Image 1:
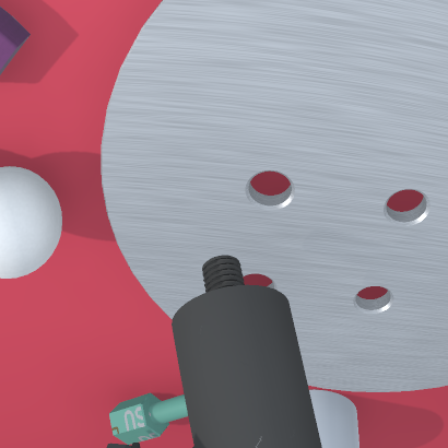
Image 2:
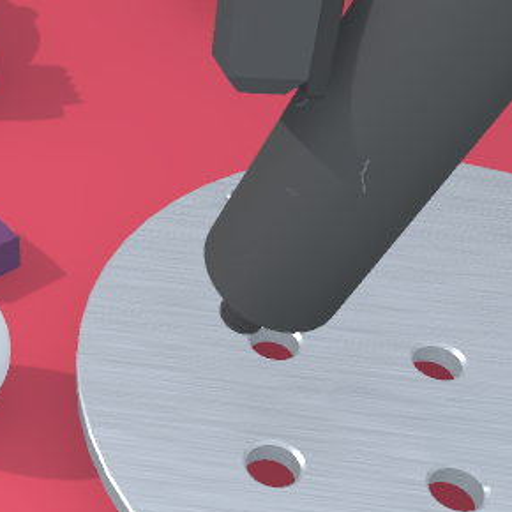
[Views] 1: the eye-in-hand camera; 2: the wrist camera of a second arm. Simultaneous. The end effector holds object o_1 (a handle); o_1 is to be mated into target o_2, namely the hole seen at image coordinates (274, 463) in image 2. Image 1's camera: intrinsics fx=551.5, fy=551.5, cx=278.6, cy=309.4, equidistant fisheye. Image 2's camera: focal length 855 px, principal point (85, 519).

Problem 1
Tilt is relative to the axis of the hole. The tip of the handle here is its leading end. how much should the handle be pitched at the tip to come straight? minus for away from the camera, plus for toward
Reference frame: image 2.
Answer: +9°

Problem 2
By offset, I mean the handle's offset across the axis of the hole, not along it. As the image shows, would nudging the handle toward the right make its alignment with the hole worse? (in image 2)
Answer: No

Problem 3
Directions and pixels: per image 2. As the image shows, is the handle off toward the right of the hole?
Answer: No

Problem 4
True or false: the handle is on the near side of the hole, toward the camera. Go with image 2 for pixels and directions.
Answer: False

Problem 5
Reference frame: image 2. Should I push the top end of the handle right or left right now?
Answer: Left

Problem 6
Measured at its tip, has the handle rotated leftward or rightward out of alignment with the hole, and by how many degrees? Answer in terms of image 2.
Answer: Leftward, 16°
